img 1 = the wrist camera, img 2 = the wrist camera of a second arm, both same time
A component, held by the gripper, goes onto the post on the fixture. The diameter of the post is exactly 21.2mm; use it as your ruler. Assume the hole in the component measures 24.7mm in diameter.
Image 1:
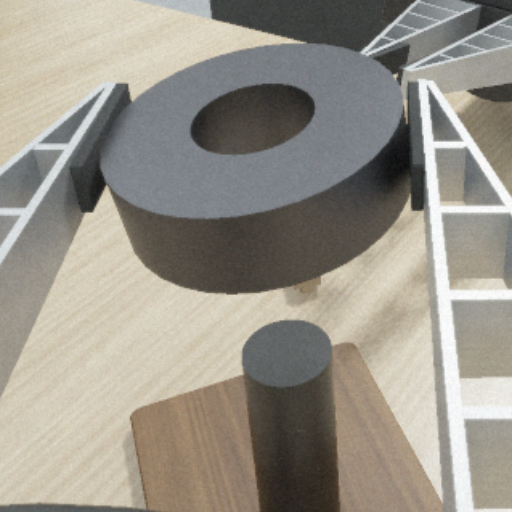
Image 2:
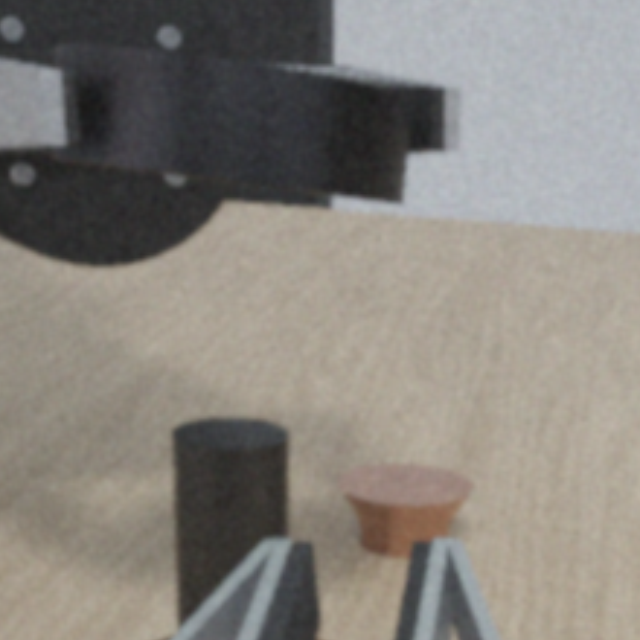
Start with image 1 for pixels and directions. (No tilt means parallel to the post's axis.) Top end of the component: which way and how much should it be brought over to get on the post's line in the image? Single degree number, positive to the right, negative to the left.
8°
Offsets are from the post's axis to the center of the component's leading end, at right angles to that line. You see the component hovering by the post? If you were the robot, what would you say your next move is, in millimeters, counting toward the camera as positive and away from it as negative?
+0.9 mm
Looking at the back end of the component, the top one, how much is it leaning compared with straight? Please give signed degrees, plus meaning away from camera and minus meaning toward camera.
-4°
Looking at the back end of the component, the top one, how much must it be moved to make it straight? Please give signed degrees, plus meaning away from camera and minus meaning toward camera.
+4°
